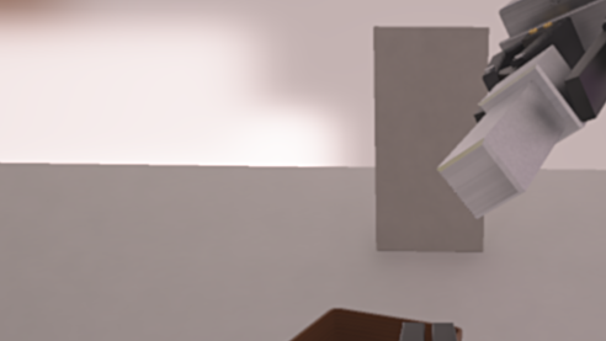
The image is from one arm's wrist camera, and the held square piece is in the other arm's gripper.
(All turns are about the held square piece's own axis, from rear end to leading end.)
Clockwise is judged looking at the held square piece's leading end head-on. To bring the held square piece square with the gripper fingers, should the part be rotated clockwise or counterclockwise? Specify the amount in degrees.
13.0° clockwise
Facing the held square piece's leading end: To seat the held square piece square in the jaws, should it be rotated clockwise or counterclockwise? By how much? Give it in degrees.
13.0° clockwise
